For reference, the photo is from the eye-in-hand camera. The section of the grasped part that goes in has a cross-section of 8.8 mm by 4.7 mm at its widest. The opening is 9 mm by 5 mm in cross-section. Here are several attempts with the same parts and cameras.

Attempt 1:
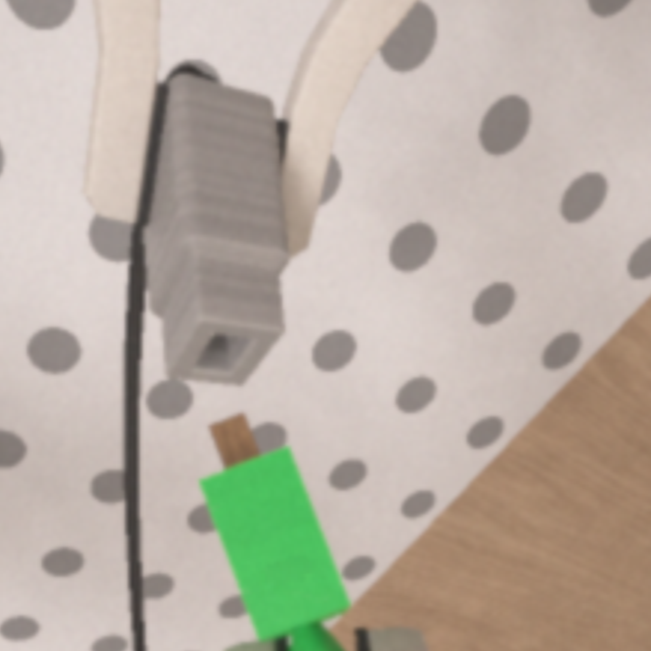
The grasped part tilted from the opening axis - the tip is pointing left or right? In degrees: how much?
Left, 16°
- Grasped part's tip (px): x=229, y=428
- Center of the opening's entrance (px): x=223, y=356
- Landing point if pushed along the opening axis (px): x=223, y=356

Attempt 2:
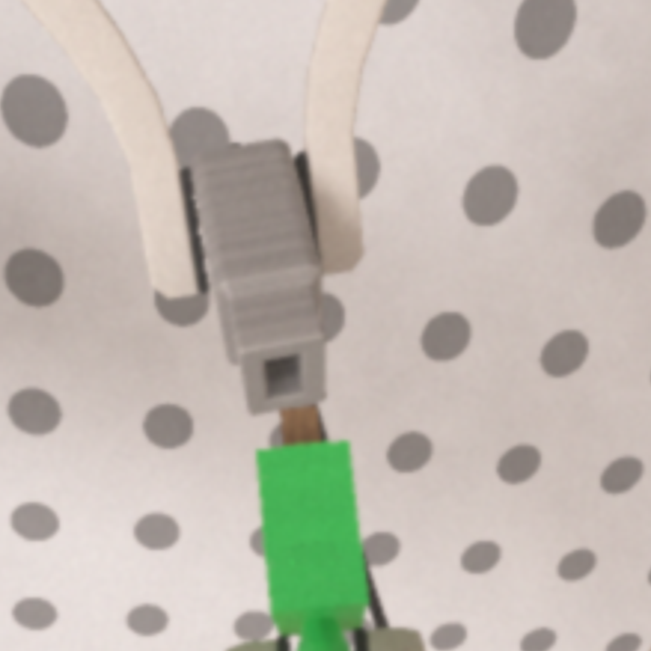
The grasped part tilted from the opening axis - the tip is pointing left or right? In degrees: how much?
Right, 6°
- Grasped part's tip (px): x=299, y=420
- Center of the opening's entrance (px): x=285, y=379
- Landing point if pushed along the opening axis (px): x=288, y=370

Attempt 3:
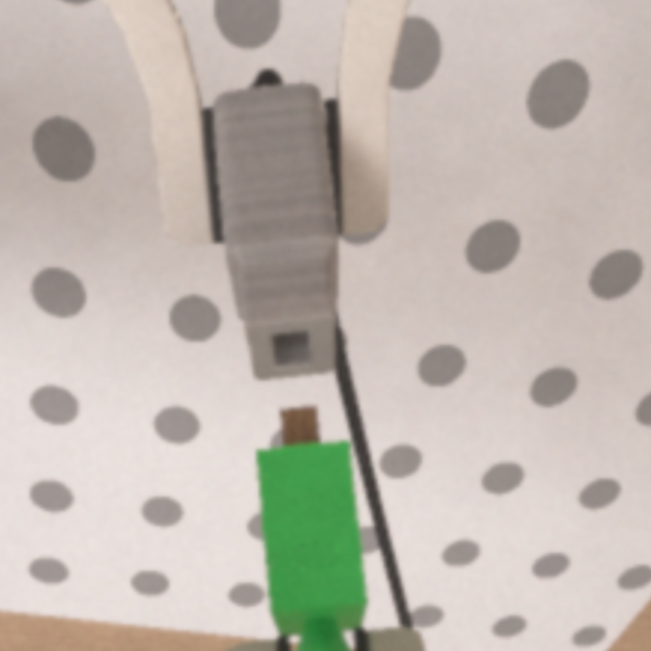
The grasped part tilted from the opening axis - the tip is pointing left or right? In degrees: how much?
0°
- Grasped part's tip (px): x=299, y=420
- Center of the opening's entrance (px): x=292, y=351
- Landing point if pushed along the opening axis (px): x=292, y=351

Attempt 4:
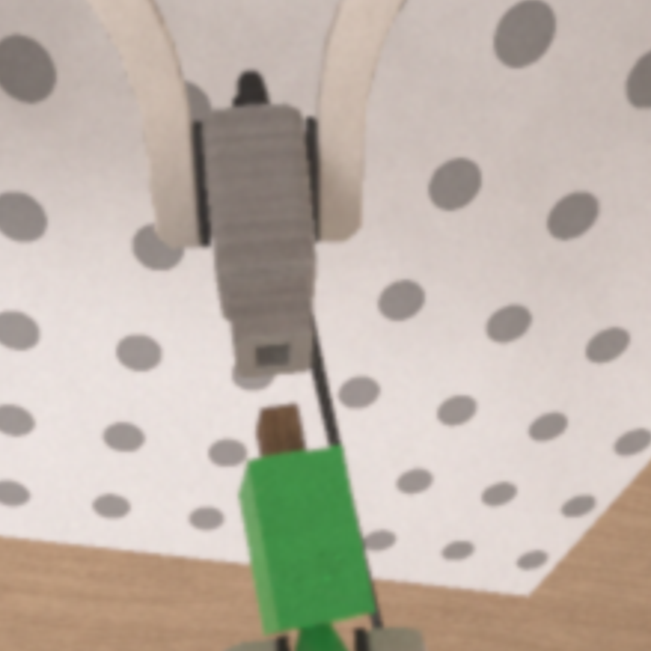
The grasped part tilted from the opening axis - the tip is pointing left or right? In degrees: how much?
Left, 5°
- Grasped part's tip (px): x=275, y=415
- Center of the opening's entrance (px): x=273, y=358
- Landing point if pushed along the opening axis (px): x=265, y=306

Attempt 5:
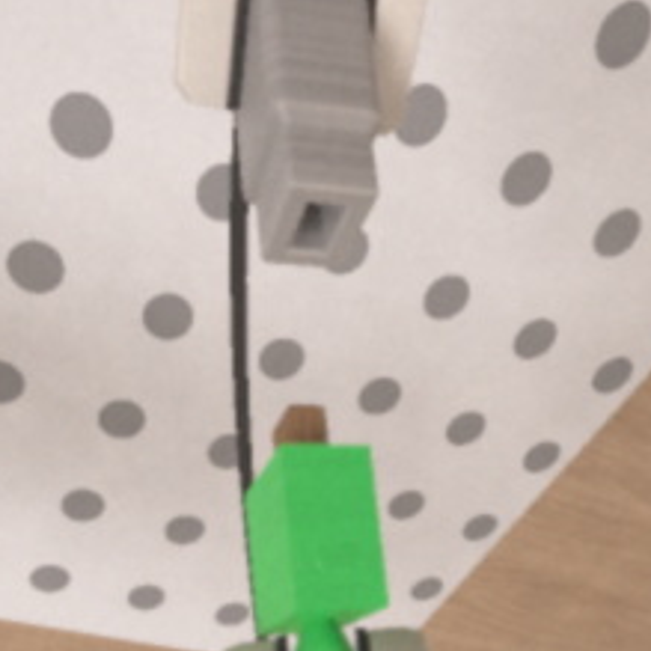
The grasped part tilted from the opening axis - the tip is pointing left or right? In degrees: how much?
0°
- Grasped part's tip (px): x=297, y=418
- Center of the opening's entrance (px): x=317, y=231
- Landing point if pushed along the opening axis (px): x=281, y=266

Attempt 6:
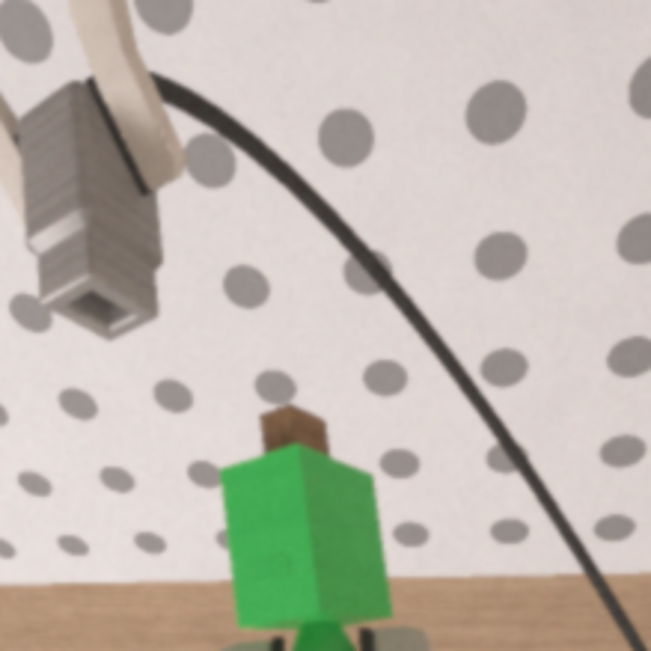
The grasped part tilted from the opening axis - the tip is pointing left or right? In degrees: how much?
Left, 1°
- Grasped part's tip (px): x=293, y=416
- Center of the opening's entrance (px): x=101, y=311
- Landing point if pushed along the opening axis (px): x=266, y=215

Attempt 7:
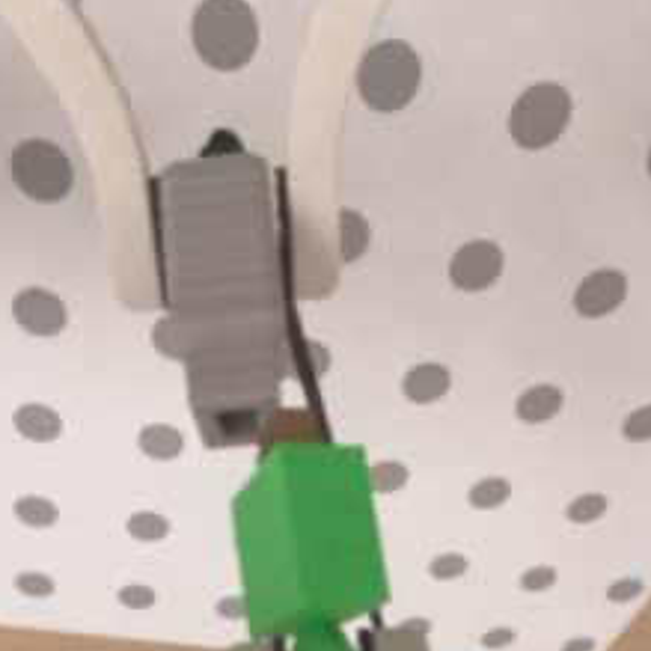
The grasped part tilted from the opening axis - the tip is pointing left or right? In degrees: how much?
Left, 3°
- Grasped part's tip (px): x=284, y=421
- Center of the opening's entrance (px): x=240, y=425
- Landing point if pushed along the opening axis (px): x=284, y=419

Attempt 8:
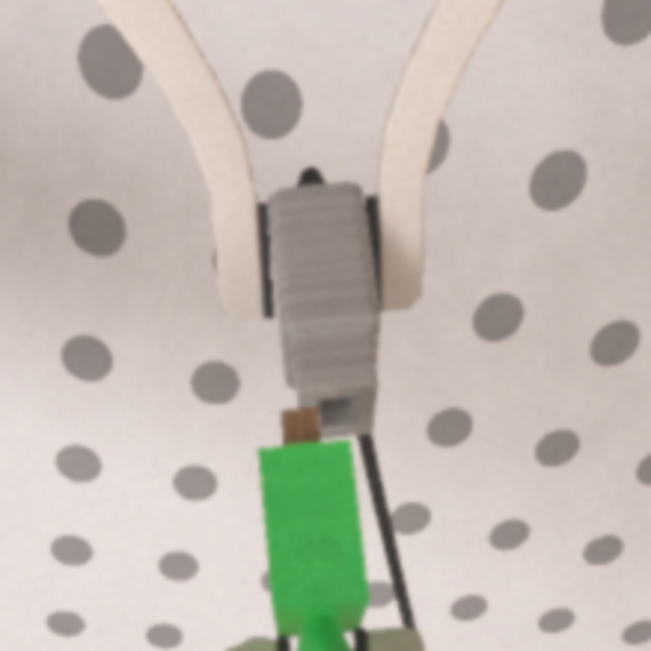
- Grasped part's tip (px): x=299, y=422
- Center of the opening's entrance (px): x=337, y=414
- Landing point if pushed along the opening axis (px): x=294, y=376
